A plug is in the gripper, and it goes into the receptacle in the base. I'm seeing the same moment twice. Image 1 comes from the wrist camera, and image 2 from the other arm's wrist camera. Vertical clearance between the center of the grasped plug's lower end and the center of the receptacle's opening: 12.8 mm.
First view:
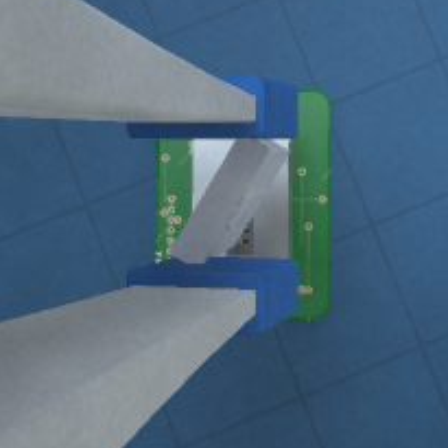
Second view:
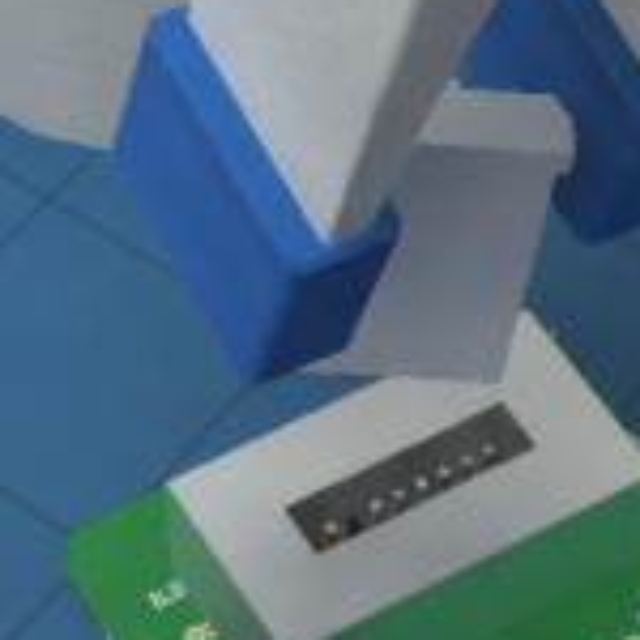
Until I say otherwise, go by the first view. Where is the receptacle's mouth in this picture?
(240,203)
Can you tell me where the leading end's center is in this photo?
(251,191)
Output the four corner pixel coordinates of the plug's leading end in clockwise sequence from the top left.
(268,137), (290,151), (235,245), (212,232)
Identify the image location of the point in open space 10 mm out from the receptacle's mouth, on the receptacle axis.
(233,202)
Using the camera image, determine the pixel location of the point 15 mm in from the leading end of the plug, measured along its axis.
(235,196)
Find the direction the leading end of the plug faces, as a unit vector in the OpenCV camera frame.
[0.04, 0.00, 1.00]
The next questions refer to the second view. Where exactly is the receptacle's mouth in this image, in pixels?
(410,477)
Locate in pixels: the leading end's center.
(369,352)
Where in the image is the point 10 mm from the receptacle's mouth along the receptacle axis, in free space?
(414,399)
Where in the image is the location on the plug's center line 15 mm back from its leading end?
(395,224)
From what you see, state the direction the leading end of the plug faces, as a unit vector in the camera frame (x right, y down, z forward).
[-0.07, 0.57, 0.82]
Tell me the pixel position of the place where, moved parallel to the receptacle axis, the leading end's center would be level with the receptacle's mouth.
(365,453)
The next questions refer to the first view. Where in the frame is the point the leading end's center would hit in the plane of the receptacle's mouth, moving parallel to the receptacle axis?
(260,194)
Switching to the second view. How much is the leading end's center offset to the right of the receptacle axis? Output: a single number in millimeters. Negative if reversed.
-3
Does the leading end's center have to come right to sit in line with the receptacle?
yes
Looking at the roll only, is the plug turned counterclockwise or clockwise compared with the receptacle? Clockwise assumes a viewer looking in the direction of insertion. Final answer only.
clockwise
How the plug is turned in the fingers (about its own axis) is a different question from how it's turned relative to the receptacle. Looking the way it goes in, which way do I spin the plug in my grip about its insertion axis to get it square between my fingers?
Counterclockwise
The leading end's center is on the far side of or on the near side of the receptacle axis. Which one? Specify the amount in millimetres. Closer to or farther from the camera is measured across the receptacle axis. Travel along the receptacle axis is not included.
2 mm to the far side
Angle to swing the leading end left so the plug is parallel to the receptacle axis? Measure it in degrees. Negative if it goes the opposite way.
-6
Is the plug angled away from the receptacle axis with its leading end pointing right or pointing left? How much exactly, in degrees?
6 deg left
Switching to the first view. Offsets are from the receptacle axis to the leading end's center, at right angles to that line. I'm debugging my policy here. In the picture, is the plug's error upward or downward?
Upward
